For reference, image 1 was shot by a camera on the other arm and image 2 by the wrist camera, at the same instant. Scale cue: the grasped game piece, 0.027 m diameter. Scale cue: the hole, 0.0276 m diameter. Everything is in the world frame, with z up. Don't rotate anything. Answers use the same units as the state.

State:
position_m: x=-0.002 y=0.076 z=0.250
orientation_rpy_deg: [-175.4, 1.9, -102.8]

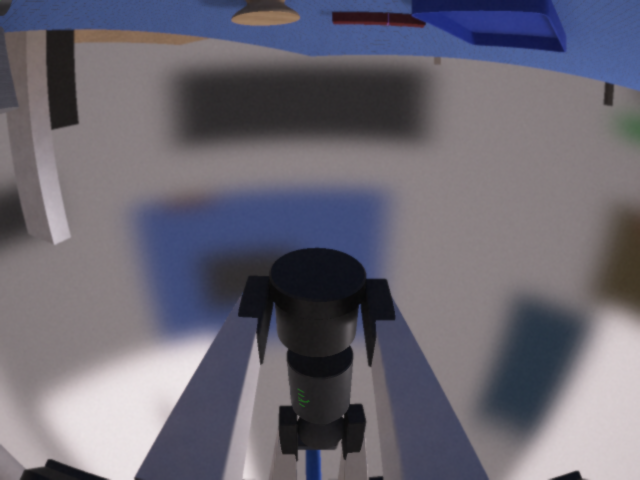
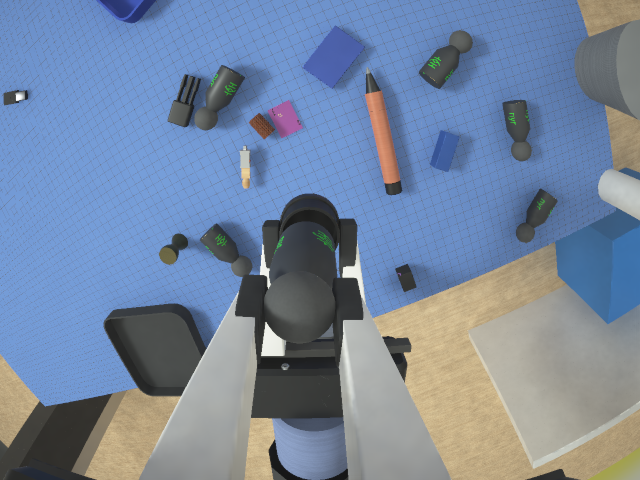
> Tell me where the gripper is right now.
x=-0.002 y=0.076 z=0.250
